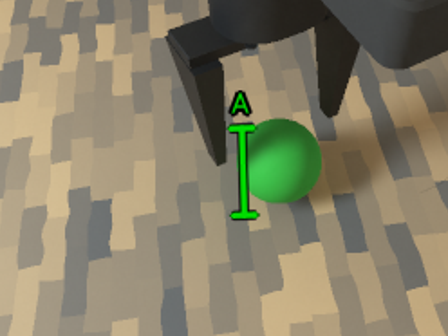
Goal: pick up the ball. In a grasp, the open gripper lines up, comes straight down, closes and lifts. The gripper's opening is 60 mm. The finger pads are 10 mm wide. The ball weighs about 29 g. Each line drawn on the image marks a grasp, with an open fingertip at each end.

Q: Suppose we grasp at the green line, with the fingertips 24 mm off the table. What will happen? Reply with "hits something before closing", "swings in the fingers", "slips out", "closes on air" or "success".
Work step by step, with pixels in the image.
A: Open fingertips: [241, 128] and [244, 215]
Way in: clear.
The fingers overlap it by 16 mm from their tips.
They meet a corner or a slope.
That's too steep for friction to hold.
Answer: slips out
